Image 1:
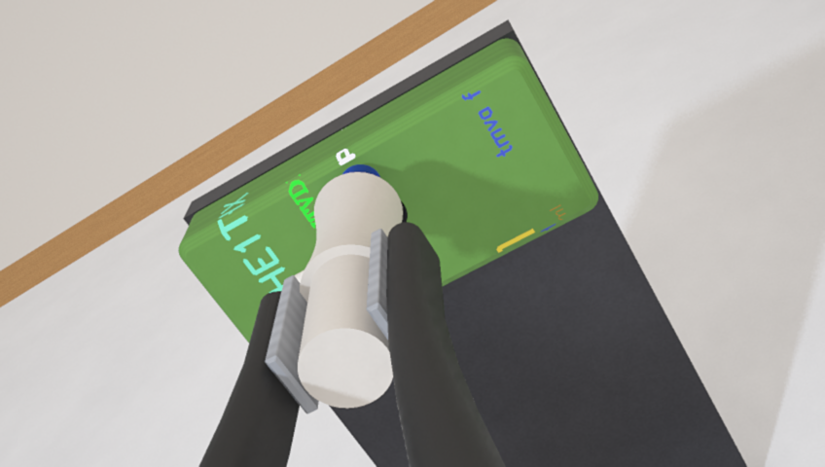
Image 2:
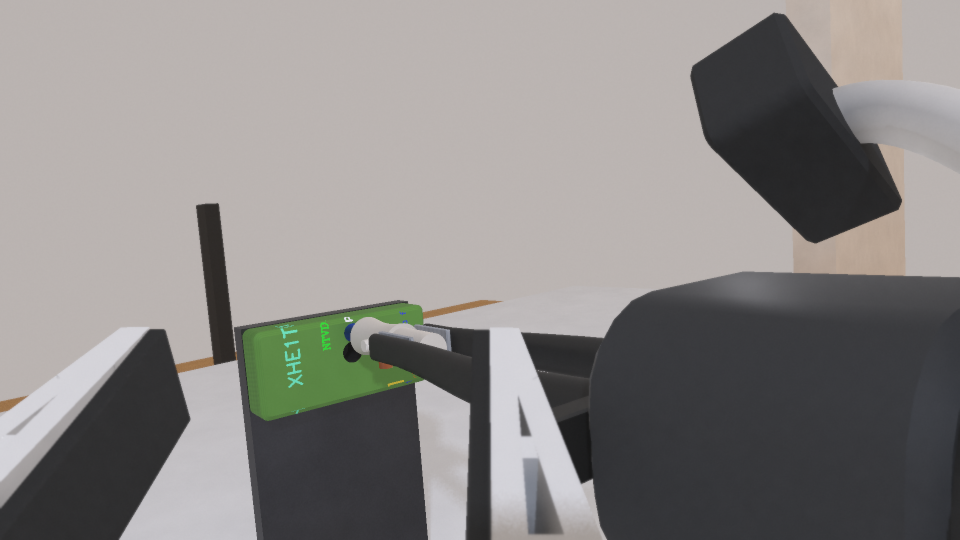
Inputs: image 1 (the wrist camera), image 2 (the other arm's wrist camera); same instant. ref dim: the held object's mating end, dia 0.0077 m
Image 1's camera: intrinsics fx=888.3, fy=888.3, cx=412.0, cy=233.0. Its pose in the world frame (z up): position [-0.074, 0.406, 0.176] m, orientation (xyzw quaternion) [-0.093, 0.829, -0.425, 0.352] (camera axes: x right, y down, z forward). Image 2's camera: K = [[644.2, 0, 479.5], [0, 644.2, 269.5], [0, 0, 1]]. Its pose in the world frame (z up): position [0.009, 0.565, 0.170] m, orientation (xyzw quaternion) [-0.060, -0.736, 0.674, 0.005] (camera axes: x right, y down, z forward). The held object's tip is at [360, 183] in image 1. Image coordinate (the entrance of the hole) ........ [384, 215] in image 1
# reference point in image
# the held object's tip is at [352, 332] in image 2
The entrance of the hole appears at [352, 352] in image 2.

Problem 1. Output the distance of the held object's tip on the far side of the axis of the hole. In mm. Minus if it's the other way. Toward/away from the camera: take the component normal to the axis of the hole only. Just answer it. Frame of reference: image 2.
-3
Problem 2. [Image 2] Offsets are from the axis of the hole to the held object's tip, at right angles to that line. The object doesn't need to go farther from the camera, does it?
Yes, it does.
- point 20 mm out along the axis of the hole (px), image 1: [382, 265]
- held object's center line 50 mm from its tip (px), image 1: [348, 330]
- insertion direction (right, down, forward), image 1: [-0.02, -0.44, 0.90]
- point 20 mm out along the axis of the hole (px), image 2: [376, 358]
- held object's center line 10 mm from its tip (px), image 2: [363, 335]
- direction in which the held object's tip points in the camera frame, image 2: [-0.62, -0.03, 0.79]
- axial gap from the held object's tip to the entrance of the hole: 1 mm
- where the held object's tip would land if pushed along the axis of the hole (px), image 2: [351, 332]
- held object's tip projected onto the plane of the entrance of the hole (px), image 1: [361, 180]
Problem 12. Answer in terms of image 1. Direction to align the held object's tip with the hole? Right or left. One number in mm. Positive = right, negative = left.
5
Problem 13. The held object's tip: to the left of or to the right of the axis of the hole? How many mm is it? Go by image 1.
left, 5 mm
